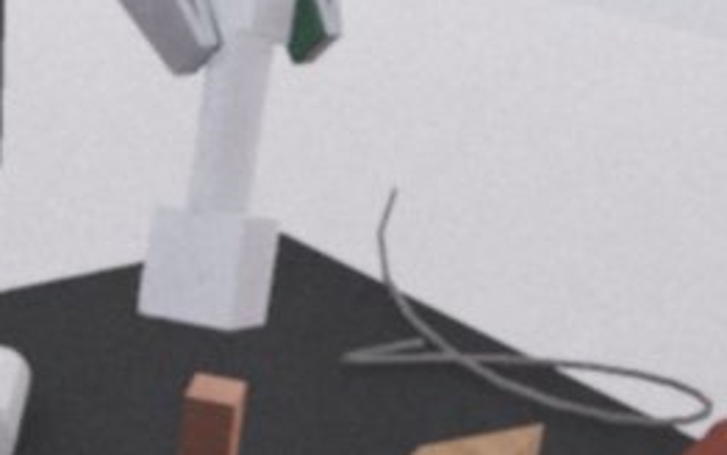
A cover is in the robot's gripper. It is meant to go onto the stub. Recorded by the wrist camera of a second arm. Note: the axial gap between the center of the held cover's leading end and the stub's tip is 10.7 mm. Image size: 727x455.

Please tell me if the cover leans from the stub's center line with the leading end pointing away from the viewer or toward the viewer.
toward
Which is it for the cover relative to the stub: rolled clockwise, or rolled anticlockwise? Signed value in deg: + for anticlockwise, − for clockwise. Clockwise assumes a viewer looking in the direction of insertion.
-13
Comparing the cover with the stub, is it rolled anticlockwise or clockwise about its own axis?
clockwise
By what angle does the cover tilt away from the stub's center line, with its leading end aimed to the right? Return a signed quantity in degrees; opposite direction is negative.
-2
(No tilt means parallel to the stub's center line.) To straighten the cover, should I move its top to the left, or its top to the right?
Top to the left
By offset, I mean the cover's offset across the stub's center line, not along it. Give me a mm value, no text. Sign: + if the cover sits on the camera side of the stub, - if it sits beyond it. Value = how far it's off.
-4.2
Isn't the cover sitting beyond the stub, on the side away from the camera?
Yes
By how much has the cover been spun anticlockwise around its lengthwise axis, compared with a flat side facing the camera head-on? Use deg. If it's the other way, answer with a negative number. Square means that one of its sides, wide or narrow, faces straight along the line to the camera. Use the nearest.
-22
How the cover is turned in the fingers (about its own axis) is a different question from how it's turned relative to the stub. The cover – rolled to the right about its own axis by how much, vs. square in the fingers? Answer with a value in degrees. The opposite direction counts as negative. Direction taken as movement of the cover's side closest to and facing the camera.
+31
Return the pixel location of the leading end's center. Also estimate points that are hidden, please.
(201, 318)
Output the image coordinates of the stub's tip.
(215, 389)
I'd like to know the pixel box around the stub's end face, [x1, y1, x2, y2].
[185, 373, 245, 405]
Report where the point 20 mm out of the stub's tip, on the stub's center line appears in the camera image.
(228, 280)
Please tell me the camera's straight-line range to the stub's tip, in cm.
21.6 cm
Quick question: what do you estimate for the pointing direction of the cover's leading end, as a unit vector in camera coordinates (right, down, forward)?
[-0.13, 0.98, 0.15]
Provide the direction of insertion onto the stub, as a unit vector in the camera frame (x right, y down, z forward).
[-0.05, 0.90, 0.44]
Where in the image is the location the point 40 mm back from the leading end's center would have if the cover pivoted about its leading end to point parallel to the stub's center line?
(227, 84)
